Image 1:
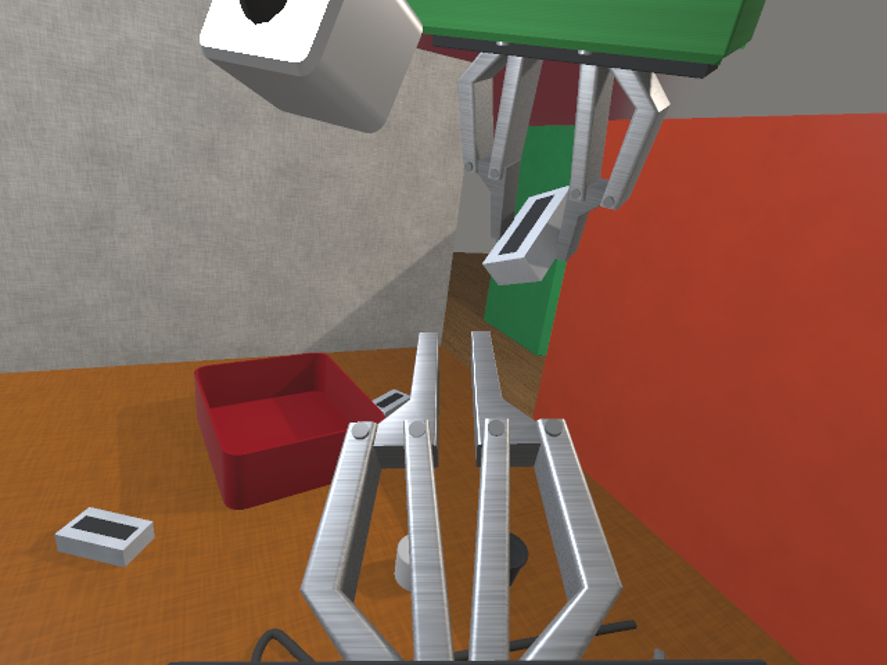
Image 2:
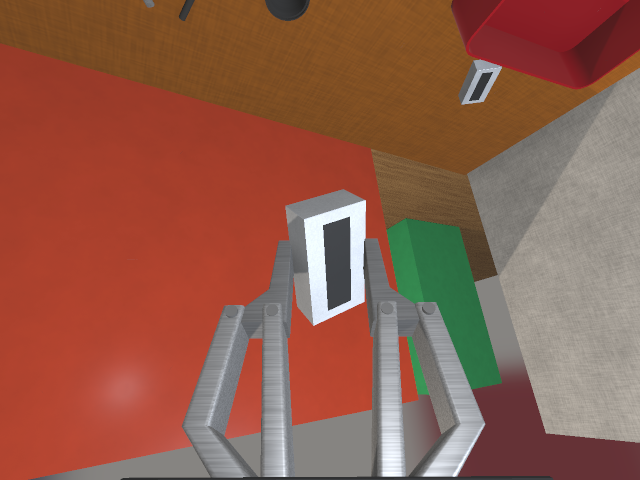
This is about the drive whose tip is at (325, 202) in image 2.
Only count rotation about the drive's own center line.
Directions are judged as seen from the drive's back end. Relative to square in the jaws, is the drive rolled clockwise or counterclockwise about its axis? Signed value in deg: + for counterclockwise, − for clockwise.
-32
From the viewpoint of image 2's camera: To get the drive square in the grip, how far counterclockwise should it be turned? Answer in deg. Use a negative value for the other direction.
-32
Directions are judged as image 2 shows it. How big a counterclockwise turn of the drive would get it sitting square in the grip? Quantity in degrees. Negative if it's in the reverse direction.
-32
